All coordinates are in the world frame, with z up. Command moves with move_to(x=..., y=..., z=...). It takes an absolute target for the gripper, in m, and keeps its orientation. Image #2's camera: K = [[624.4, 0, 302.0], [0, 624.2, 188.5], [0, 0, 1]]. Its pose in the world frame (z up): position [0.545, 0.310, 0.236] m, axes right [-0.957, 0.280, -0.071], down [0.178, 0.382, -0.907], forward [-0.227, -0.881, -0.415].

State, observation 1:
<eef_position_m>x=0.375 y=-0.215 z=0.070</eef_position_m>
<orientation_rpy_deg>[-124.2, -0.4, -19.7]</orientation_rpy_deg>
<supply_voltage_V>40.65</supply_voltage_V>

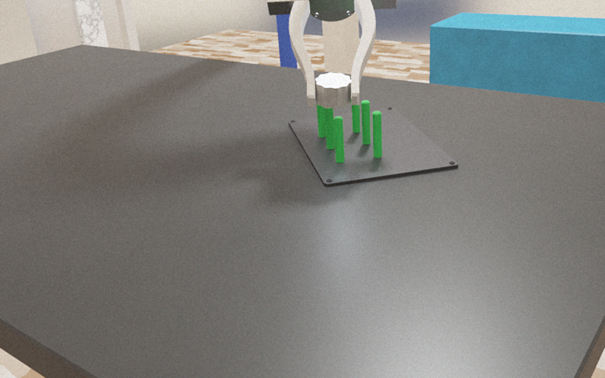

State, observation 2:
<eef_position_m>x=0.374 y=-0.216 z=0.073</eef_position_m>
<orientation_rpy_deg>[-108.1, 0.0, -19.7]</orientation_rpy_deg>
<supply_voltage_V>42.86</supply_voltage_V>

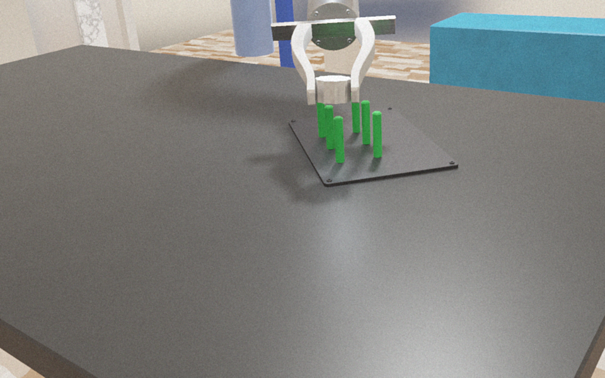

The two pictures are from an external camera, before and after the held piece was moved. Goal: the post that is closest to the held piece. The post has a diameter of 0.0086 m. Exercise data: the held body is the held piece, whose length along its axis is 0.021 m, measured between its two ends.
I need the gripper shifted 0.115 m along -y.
move_to(x=0.374, y=-0.331, z=0.073)
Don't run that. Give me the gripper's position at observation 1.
x=0.375 y=-0.215 z=0.070
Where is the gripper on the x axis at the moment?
0.374
